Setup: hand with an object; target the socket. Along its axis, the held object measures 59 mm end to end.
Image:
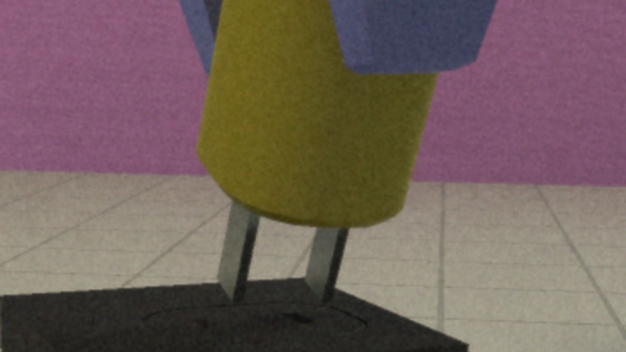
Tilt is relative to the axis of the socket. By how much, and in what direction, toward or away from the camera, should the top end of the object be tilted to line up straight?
15° away from the camera
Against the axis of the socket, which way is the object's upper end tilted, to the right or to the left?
right
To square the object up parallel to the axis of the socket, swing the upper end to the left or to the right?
left
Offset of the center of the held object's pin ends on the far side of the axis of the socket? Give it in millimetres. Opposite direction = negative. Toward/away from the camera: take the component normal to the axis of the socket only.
2.2
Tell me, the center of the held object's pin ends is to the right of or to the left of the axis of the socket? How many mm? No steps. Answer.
2.5 mm right
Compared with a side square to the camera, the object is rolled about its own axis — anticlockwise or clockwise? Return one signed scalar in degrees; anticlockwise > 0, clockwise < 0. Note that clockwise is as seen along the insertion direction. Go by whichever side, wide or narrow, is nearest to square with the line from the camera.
26
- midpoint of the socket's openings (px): (254,321)
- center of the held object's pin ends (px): (273,292)
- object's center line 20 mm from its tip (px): (304,151)
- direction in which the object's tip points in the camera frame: [-0.20, 0.86, 0.47]
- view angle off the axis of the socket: 78°
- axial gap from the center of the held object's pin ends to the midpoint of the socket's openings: 3.4 mm
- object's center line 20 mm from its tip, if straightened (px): (275,140)
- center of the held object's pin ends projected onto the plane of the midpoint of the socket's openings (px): (273,318)
